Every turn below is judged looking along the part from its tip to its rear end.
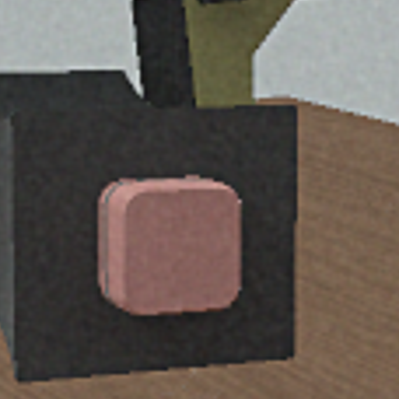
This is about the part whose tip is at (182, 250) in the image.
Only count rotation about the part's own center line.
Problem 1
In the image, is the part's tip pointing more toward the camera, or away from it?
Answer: toward
